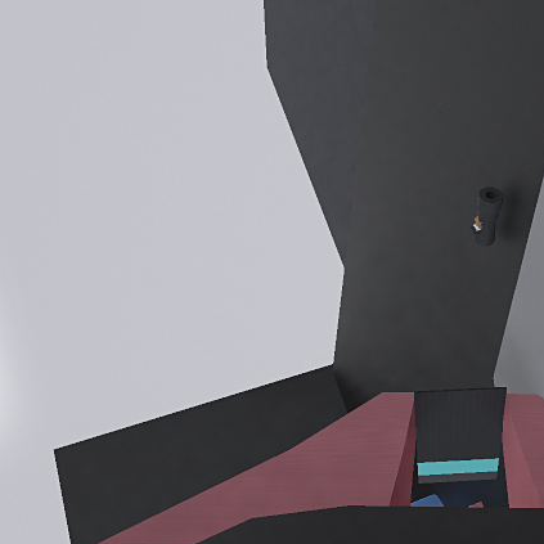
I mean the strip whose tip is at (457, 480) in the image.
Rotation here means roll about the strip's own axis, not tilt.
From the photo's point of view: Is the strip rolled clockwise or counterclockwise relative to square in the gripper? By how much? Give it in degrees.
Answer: 4 degrees counterclockwise
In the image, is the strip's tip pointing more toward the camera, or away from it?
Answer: Away
